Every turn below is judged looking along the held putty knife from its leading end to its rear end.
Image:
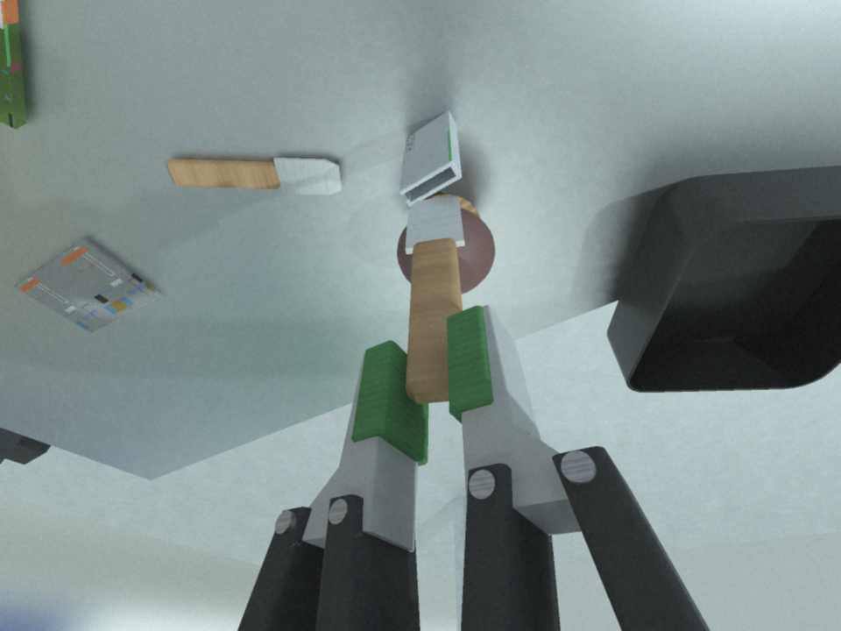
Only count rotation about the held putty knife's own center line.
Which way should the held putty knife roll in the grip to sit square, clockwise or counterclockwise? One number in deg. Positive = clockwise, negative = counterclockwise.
22
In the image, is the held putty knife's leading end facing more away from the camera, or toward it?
away
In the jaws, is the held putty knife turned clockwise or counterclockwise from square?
counterclockwise
